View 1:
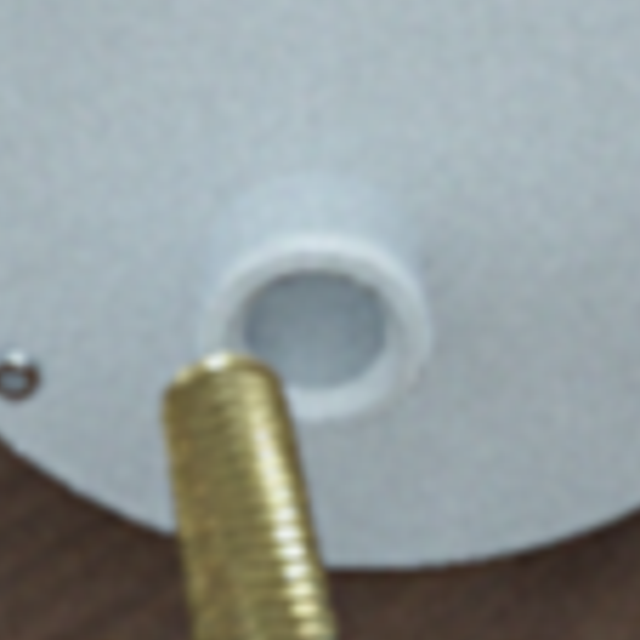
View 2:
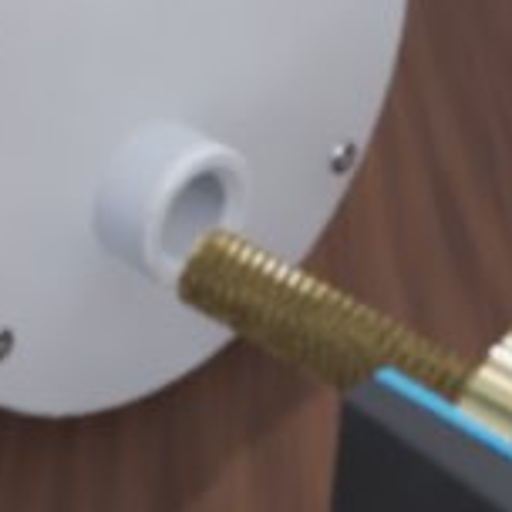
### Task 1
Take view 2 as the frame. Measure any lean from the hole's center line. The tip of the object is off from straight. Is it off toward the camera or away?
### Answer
toward

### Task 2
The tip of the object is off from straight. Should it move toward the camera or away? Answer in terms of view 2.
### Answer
away

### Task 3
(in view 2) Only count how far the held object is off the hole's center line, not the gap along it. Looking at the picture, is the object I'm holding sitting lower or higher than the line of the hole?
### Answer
lower

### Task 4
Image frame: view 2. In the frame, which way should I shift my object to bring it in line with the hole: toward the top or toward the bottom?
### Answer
top

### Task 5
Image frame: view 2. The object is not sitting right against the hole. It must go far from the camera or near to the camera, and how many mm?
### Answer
Far from the camera, by 6.3 mm.

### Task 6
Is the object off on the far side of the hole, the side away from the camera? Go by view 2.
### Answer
No
